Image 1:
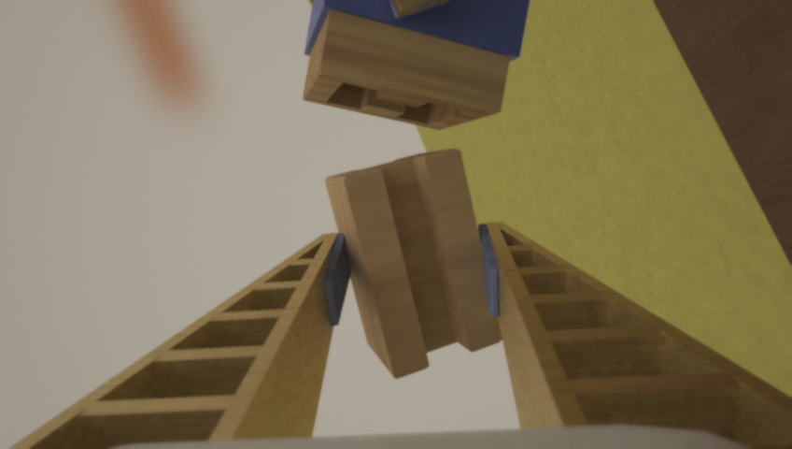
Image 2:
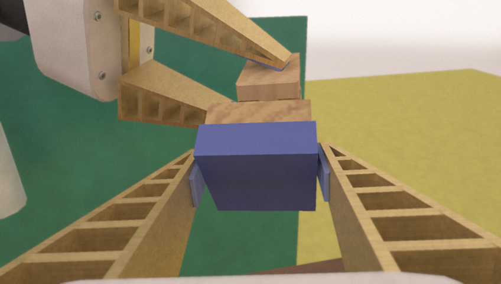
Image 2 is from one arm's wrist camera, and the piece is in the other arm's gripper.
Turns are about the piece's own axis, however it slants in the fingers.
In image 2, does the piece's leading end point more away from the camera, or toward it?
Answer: toward
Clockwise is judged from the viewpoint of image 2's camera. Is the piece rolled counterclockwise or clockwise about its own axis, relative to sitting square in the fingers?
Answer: counterclockwise
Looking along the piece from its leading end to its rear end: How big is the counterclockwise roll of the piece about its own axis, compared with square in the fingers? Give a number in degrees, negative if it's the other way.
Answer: 19.8
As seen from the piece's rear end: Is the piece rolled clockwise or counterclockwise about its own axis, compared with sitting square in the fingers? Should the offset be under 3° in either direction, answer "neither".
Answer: clockwise
